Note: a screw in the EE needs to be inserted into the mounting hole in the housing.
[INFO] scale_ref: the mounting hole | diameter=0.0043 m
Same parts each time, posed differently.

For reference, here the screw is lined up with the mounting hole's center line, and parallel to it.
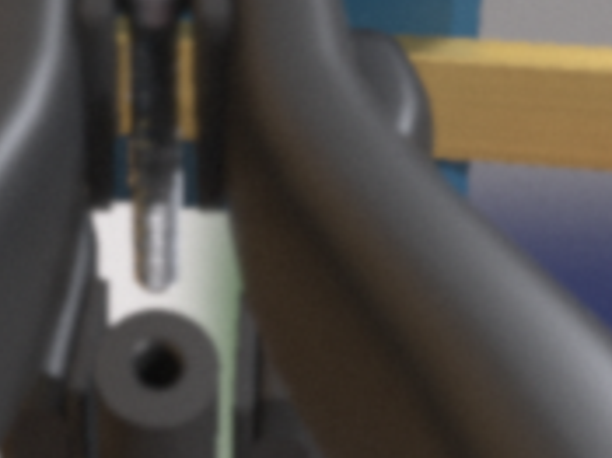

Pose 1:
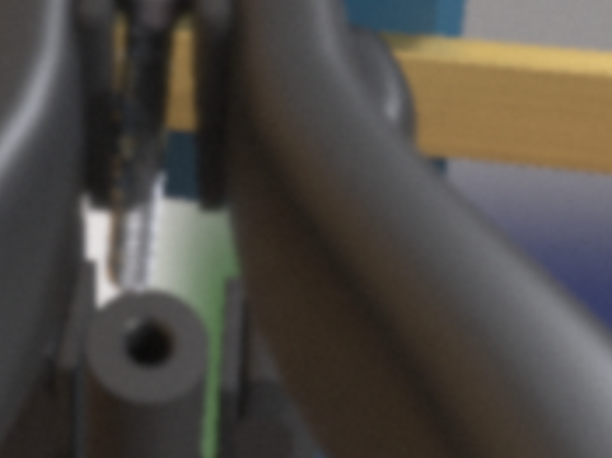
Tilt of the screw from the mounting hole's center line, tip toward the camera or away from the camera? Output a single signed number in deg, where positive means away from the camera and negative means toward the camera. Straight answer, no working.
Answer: 0
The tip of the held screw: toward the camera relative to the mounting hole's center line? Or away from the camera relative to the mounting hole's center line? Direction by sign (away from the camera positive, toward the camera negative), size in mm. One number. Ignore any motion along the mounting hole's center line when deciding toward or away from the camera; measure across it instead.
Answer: -2

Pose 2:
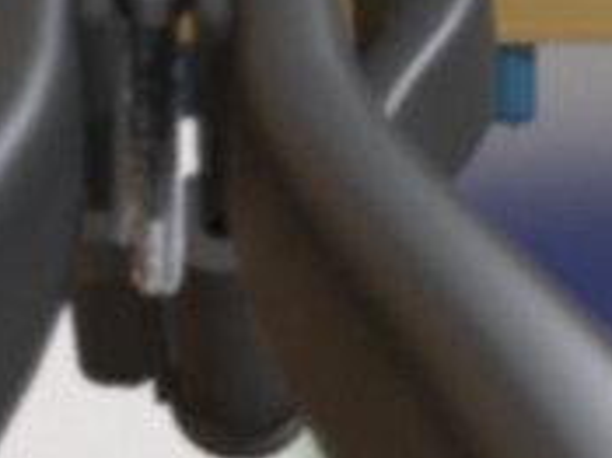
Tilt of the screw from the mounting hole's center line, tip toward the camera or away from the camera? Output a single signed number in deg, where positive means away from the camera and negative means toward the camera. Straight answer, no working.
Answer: 0
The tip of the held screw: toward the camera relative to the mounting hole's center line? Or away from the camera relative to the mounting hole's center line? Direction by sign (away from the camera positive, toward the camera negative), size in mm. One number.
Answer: -5

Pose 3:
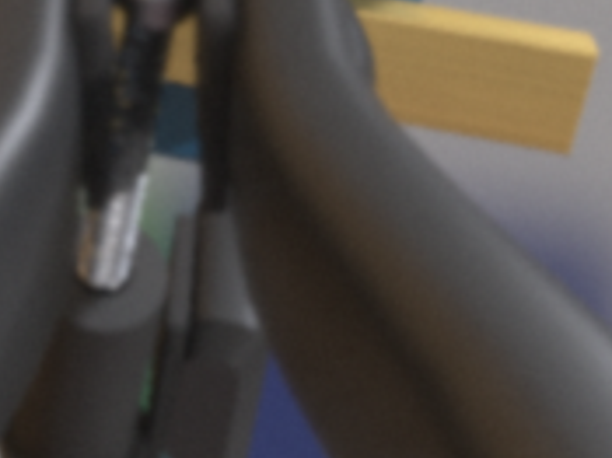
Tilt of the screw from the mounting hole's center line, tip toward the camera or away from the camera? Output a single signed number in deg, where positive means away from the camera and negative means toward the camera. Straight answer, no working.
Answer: 0
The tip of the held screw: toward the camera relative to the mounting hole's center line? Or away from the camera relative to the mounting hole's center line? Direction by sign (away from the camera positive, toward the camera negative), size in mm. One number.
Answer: 0

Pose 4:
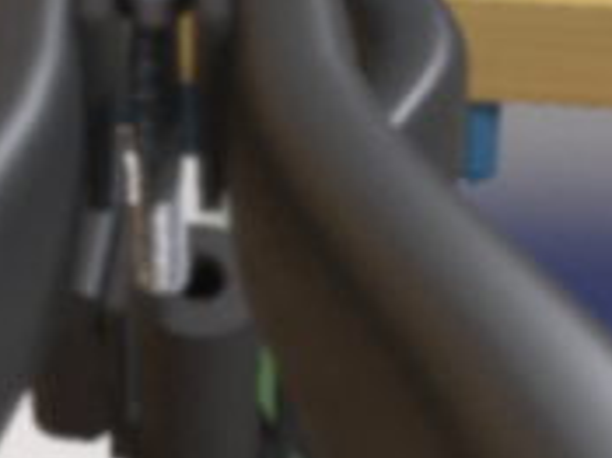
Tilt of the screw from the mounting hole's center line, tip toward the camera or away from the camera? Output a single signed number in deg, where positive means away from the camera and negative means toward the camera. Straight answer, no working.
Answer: 0
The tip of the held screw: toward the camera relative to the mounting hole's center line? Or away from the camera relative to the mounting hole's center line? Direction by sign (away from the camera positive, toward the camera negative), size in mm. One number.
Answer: -1

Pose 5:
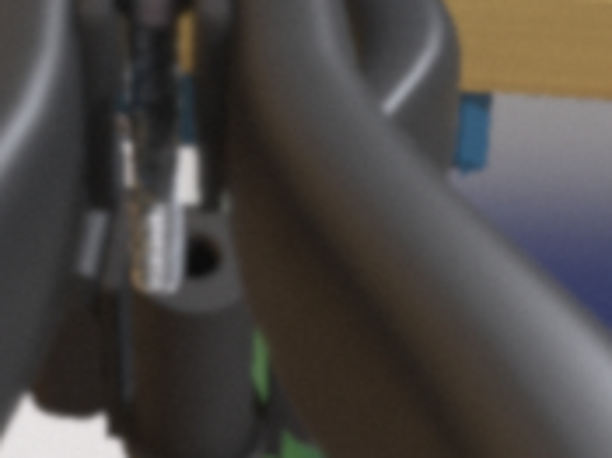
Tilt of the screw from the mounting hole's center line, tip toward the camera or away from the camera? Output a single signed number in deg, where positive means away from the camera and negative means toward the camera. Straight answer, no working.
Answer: 0
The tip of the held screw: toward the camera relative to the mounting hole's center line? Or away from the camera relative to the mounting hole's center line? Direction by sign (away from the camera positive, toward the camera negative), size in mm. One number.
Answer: -4
